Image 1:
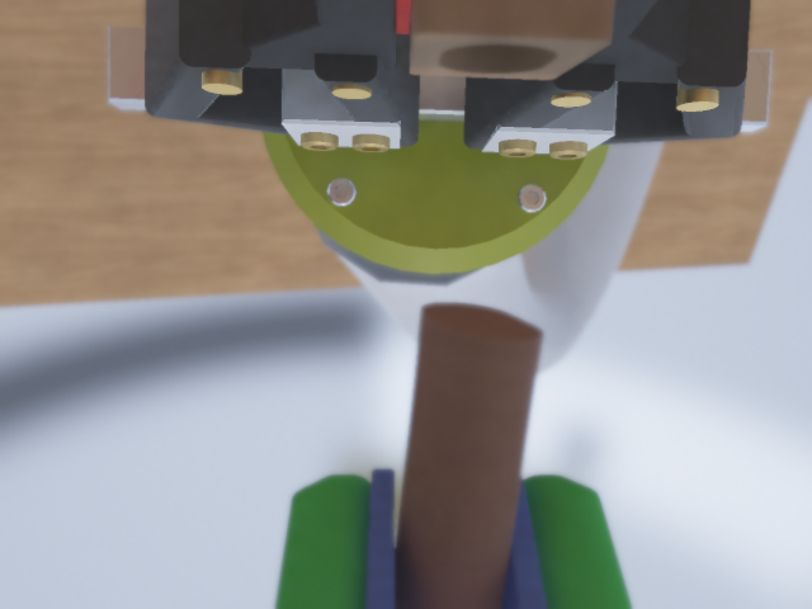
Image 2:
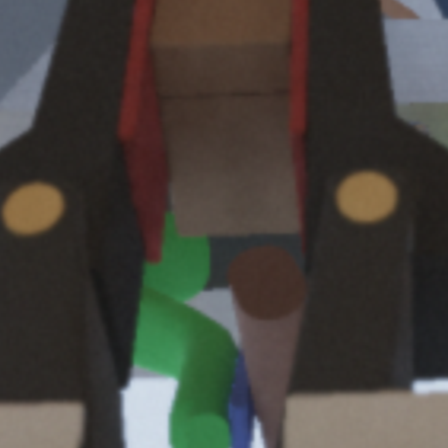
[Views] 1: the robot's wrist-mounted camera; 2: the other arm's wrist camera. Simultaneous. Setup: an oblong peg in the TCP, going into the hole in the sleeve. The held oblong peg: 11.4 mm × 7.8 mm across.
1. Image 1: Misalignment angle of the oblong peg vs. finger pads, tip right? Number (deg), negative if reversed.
5
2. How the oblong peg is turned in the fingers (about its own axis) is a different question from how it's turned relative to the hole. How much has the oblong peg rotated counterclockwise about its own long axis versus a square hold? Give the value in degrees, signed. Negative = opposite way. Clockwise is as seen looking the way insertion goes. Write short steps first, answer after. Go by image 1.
Across its tip, its midline runs from (434, 319) to (521, 318)
Square in the fingers, that would run from (430, 314) to (528, 323)
So it's rolled about 22° clockwise
Answer: -22
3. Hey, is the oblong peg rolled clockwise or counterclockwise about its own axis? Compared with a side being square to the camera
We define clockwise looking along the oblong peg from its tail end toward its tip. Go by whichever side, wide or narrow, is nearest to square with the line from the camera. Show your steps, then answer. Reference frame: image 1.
Across its tip, its midline runs from (434, 319) to (521, 318)
Square to the camera, that would run from (430, 312) to (529, 325)
So it's rolled about 32° clockwise
Answer: Clockwise
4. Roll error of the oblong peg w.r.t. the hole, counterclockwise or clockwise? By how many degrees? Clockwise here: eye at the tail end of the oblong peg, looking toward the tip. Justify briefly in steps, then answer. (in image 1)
Across its tip, its midline runs from (434, 319) to (521, 318)
Matched to the hole, that would run from (430, 314) to (528, 323)
So it's rolled about 22° clockwise
Answer: 22° clockwise
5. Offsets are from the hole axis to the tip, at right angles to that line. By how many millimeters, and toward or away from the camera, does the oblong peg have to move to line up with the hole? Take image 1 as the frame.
3.4 mm away from the camera.
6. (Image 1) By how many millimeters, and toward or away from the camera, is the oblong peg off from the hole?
3.4 mm toward the camera.
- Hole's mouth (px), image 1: (495, 60)
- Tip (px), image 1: (479, 319)
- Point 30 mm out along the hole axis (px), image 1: (473, 426)
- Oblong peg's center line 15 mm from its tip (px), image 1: (457, 492)
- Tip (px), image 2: (266, 281)
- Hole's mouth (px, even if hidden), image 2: (246, 173)
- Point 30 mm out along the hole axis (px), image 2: (267, 368)
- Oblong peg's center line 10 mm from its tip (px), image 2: (278, 344)
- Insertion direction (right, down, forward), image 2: [-0.04, -0.84, -0.55]
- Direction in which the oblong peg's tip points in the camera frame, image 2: [-0.11, -0.85, -0.52]
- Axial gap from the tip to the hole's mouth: 19.7 mm
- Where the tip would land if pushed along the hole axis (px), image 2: (252, 150)
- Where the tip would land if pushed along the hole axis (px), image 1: (495, 51)
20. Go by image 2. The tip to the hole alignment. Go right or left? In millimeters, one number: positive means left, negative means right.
0.9
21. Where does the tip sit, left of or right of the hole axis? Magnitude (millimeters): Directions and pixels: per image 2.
0.9 mm right
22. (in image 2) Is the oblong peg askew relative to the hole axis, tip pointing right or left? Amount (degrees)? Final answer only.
4° left
